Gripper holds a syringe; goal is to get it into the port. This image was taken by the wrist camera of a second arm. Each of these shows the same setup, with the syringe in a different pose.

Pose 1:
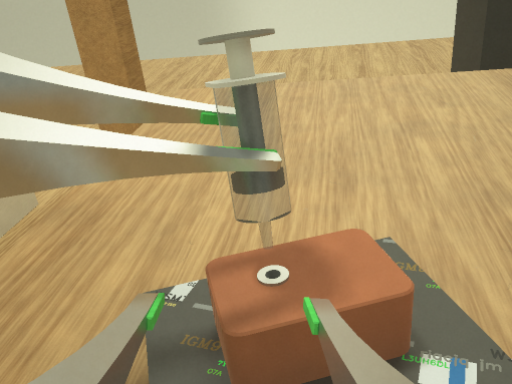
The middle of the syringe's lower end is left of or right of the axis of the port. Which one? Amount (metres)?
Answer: Left, 0.001 m
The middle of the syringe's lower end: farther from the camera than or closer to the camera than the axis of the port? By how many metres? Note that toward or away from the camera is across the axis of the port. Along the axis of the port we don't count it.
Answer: Farther, 0.005 m
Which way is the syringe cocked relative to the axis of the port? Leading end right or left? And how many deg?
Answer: Right, 2°
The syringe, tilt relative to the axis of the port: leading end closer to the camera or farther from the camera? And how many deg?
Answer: Closer, 10°
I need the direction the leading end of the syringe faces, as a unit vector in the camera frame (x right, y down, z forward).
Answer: [0.14, 0.94, 0.33]

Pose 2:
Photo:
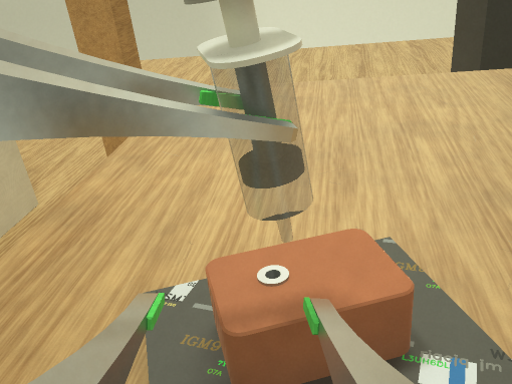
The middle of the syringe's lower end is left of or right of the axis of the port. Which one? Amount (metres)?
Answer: Right, 0.007 m
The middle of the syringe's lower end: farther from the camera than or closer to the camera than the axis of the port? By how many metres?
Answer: Closer, 0.018 m
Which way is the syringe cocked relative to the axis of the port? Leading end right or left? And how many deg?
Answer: Right, 6°
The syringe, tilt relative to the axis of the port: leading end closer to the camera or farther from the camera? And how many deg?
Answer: Farther, 1°
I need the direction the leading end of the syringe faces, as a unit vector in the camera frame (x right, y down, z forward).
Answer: [0.20, 0.84, 0.50]
